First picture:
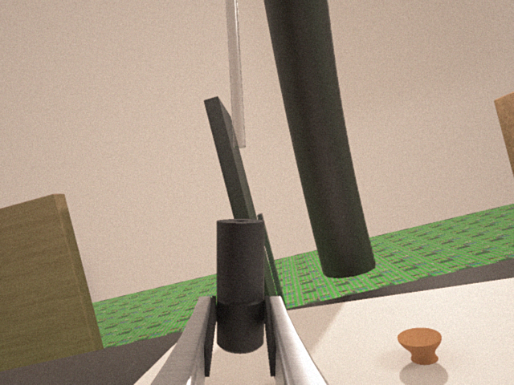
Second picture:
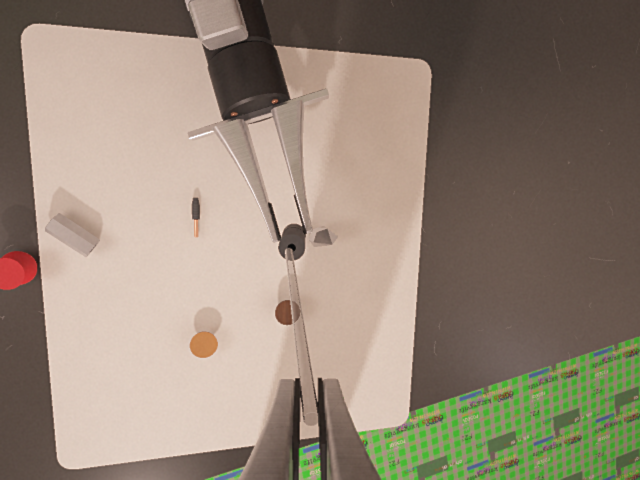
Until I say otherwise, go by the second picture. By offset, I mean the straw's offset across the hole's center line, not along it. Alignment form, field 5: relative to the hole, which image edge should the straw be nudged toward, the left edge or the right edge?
Right edge

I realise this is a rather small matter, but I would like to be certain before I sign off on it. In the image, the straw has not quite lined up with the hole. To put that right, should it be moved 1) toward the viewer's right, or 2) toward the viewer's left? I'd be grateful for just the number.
1

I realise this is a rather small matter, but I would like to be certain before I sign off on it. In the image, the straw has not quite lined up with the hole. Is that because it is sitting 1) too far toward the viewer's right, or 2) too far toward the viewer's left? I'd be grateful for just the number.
2

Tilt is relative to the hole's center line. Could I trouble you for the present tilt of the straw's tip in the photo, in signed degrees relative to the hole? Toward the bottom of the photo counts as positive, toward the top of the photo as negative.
-5°

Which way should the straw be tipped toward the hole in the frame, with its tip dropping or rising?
dropping

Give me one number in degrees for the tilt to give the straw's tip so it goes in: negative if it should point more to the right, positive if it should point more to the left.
-5°

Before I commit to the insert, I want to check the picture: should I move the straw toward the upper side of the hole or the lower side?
Move it toward the lower side in the picture.

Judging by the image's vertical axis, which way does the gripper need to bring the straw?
Down

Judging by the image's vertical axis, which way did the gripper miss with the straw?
Up
